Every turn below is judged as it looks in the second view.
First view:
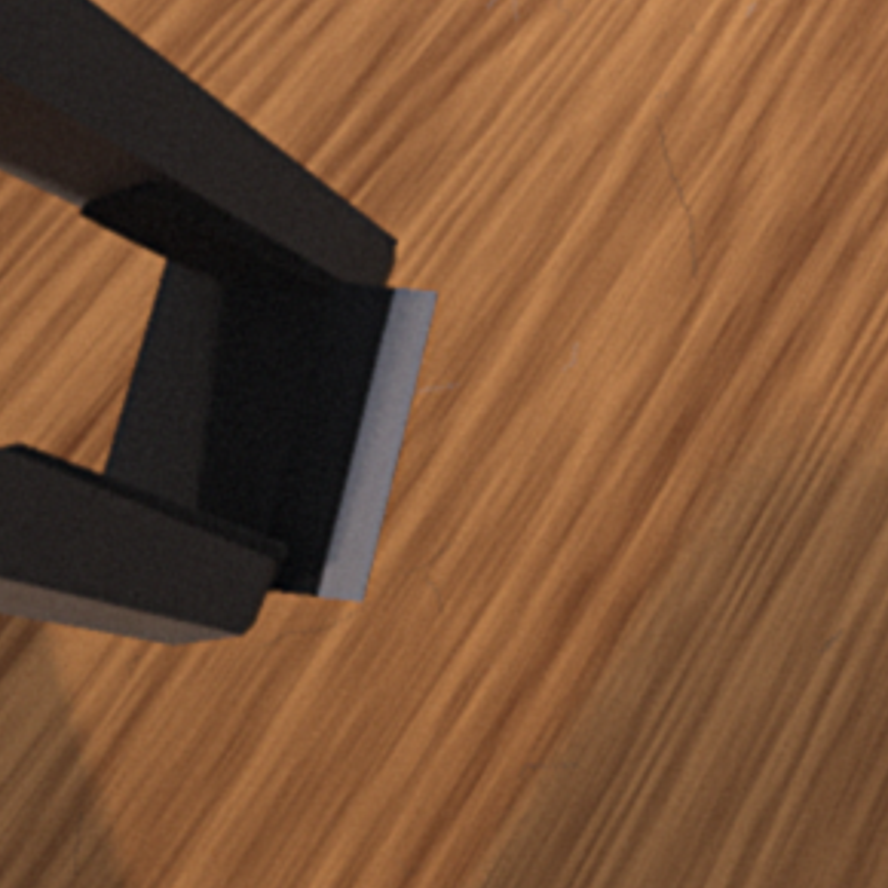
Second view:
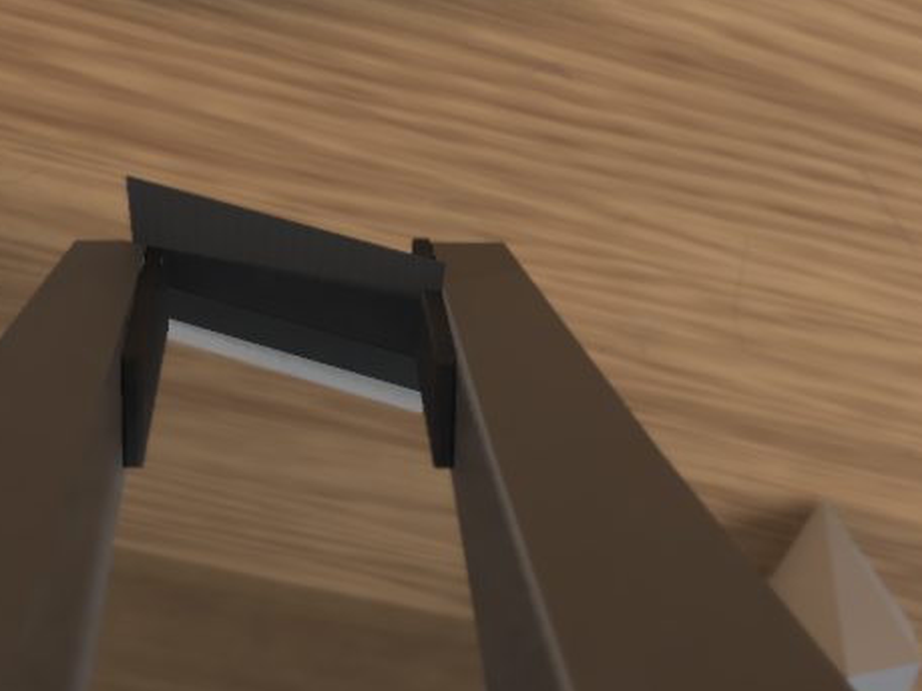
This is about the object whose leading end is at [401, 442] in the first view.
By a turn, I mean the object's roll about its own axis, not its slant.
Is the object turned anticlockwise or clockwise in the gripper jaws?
Clockwise
